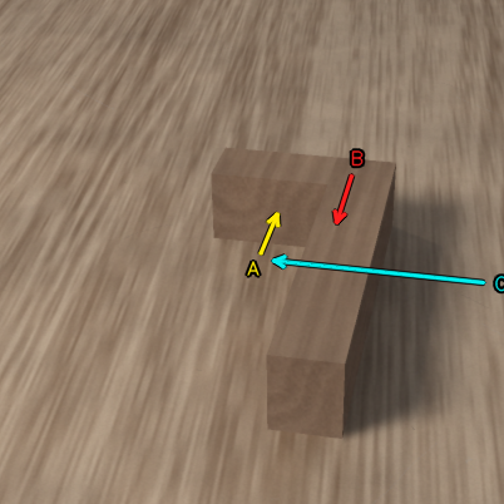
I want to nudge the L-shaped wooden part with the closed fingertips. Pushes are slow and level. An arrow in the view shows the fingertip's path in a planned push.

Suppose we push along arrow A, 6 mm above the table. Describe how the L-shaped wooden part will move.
It slides, and turns clockwise by about 10° (seen from above).
